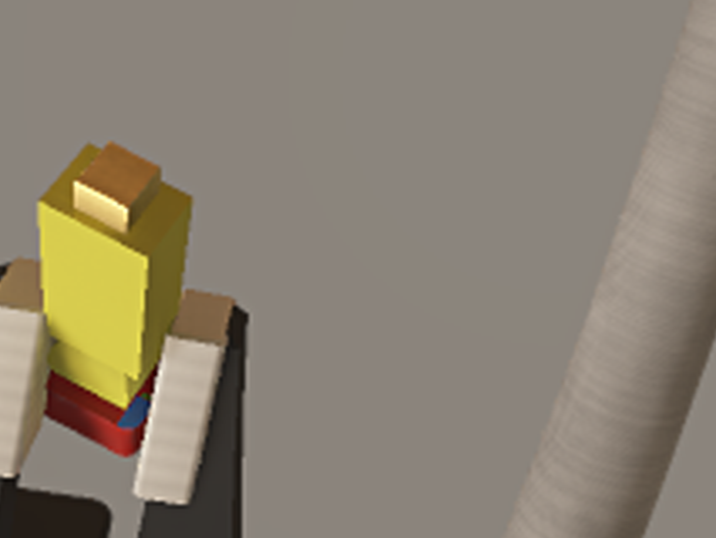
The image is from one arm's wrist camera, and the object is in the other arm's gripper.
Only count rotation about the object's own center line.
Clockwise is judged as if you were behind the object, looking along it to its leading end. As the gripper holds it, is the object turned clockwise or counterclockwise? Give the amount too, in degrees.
19° counterclockwise
